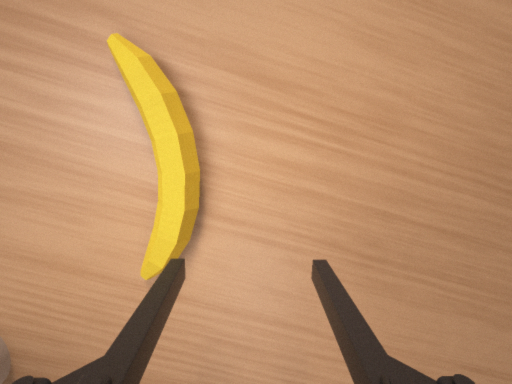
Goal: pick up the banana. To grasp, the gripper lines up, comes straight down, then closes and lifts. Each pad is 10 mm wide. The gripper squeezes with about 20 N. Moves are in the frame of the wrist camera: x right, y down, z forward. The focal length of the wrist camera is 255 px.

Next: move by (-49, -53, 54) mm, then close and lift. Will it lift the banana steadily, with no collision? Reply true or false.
true

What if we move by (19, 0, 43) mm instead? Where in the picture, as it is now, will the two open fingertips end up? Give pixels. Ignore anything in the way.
(233, 248) and (326, 248)

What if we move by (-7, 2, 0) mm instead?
(169, 272) and (296, 272)

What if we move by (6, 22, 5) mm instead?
(201, 309) and (322, 309)

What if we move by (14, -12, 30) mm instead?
(223, 232) and (324, 233)

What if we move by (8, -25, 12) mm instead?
(207, 214) and (322, 215)
